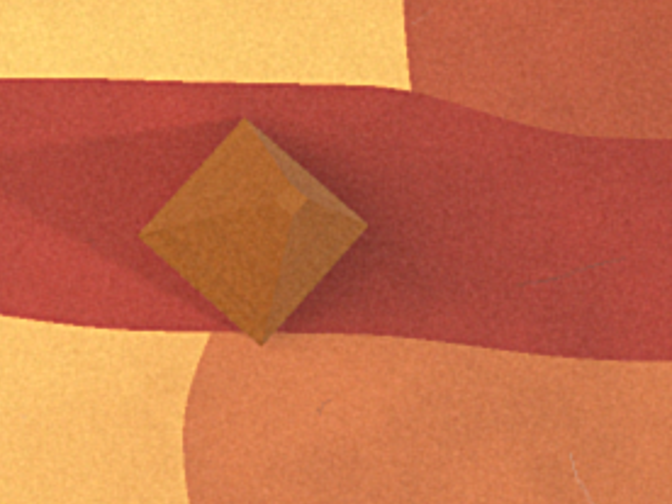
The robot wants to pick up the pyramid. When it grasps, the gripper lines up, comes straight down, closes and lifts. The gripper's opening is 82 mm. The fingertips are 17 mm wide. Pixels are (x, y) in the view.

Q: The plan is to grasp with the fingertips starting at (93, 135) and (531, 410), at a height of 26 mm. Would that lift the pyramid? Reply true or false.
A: true
